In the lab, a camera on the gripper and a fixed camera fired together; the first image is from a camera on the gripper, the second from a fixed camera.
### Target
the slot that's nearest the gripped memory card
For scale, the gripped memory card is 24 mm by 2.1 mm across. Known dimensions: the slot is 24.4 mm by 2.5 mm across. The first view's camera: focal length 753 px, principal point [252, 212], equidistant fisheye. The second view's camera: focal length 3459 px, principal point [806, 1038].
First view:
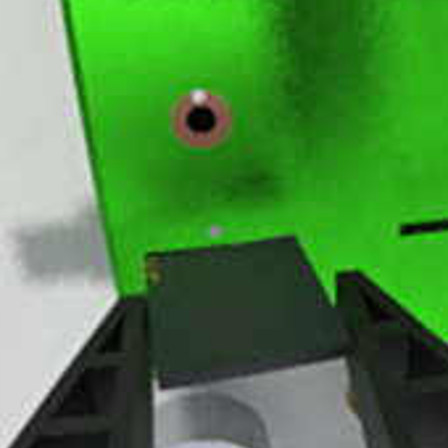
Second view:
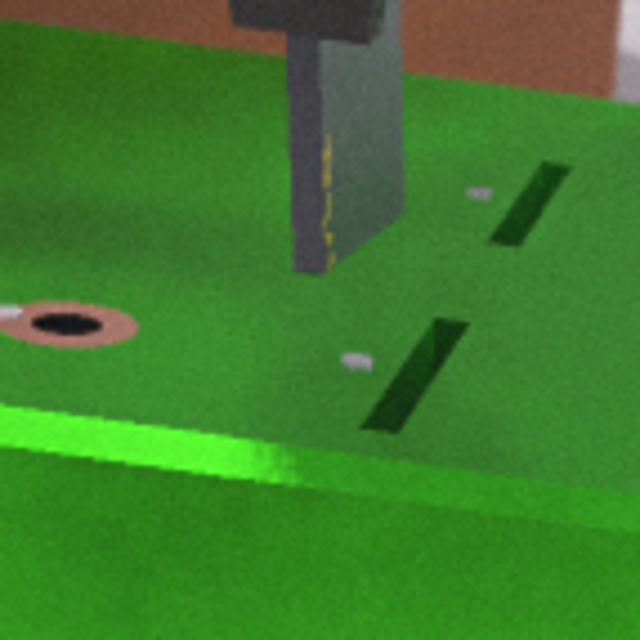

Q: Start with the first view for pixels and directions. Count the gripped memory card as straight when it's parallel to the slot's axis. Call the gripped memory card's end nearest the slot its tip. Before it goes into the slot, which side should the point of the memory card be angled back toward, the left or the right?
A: It should be angled back toward the right.
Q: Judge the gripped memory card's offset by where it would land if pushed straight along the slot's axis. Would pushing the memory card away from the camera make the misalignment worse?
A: No
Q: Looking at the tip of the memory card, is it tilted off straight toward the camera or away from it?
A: Away
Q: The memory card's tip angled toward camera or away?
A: away
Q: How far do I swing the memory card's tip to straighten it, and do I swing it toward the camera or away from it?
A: 5.8°, toward the camera
